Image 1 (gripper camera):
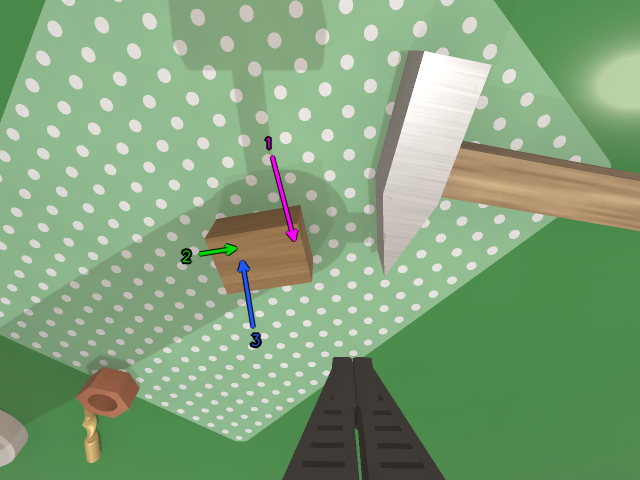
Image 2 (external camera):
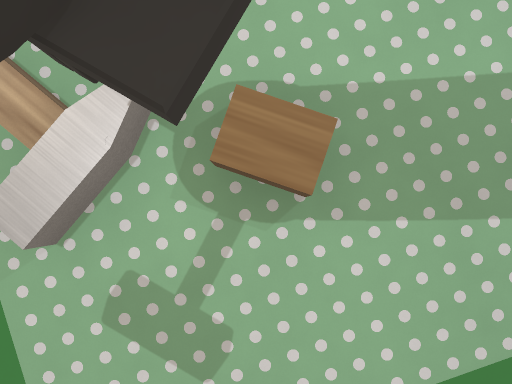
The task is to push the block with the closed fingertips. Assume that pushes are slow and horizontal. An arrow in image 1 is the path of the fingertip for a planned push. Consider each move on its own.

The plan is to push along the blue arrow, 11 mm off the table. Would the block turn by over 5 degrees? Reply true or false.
true

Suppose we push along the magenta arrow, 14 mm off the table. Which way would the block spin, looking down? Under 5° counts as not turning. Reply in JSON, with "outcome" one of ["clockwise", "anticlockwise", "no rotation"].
{"outcome": "clockwise"}

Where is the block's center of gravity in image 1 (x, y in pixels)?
(263, 250)
